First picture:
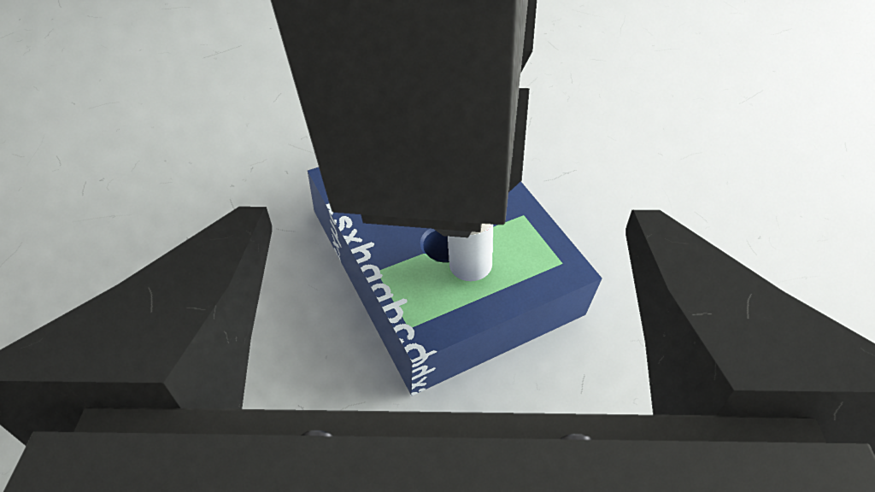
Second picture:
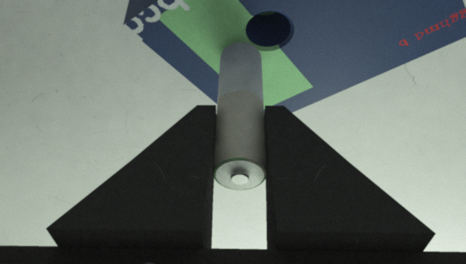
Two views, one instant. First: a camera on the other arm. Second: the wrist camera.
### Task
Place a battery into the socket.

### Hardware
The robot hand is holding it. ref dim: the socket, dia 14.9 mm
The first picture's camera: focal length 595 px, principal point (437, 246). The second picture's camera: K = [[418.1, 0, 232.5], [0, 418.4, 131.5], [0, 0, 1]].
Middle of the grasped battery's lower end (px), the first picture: (470, 264)
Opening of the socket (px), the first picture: (444, 243)
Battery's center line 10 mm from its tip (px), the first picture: (470, 246)
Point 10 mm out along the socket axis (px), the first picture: (446, 225)
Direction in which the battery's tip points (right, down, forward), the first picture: [0.06, 0.62, 0.78]
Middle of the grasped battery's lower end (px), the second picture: (240, 58)
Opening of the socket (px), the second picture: (268, 31)
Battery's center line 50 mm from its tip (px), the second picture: (239, 175)
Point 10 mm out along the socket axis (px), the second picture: (269, 52)
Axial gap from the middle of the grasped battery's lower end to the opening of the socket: 2 mm
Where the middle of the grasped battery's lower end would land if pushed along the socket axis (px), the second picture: (240, 54)
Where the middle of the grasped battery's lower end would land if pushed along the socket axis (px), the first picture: (470, 268)
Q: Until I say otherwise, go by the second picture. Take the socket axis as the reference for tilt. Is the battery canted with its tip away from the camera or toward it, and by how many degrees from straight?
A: Tip away from the camera, 6°
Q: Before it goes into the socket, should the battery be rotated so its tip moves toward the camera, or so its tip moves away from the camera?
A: It should be rotated so its tip moves toward the camera.
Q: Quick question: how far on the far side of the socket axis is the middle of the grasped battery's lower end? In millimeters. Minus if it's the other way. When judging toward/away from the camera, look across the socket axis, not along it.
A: +9
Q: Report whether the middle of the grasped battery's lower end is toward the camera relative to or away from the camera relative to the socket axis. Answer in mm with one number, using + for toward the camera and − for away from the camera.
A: -9
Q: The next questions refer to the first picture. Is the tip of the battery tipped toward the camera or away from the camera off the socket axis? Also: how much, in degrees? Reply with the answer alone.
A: Away, 1°
